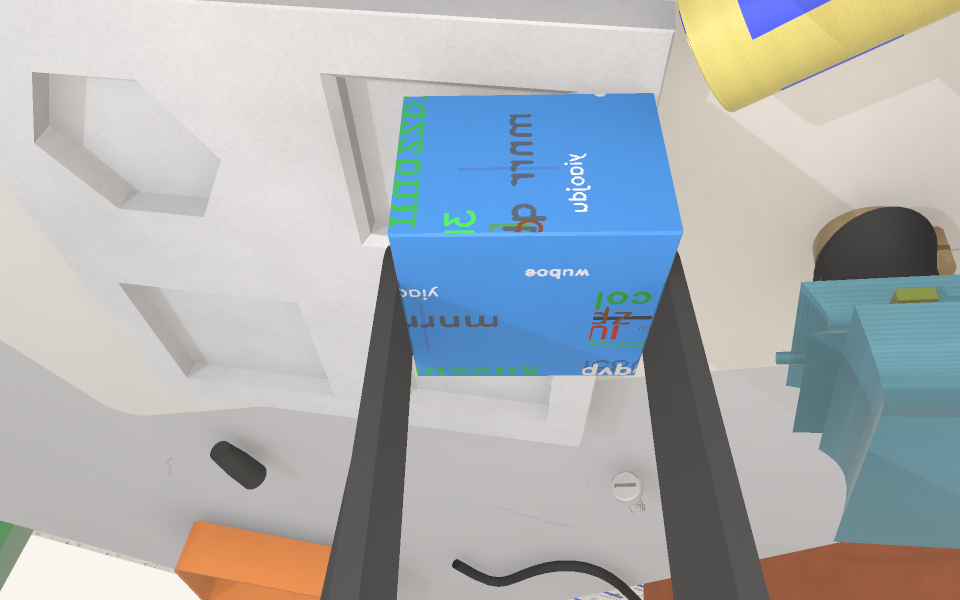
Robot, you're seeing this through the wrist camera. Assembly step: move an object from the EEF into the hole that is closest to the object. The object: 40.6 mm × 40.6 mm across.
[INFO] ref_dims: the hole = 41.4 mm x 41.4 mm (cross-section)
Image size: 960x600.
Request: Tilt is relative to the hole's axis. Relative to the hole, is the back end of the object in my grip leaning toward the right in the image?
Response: Yes
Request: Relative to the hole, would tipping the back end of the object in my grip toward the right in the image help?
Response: No
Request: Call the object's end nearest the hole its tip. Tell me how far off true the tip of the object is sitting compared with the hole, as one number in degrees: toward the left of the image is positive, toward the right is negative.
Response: 8°
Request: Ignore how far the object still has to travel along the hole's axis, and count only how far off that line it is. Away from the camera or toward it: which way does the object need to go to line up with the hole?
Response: away
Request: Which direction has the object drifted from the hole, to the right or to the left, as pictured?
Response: It has drifted to the right.
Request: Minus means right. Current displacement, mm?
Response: -13.5 mm
